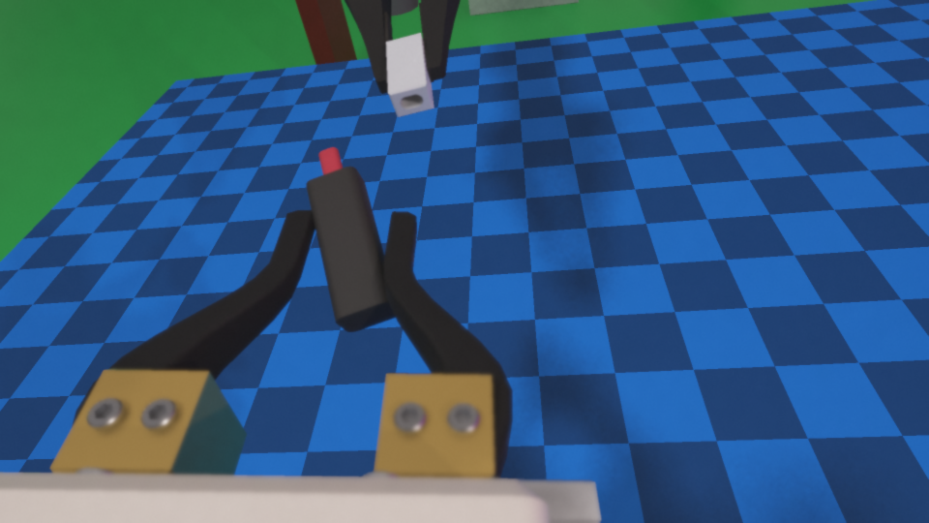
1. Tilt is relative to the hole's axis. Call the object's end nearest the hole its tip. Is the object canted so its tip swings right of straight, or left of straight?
Left
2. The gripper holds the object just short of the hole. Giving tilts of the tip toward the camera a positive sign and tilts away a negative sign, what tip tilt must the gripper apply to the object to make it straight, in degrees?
-9°
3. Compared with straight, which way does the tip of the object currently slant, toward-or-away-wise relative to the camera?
Toward the camera
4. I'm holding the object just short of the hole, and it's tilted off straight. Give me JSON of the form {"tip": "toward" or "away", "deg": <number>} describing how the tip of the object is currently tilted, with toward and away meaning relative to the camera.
{"tip": "toward", "deg": 9}
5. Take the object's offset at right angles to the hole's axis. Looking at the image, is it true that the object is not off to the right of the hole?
Yes
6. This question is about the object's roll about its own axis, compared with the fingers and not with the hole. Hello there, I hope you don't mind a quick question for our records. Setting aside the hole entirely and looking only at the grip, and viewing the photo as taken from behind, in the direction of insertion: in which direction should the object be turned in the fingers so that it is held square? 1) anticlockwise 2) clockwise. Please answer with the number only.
2
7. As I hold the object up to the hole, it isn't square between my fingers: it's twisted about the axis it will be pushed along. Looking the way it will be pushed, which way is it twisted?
Counterclockwise
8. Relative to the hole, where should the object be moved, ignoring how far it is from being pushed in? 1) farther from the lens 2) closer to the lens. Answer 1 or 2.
2
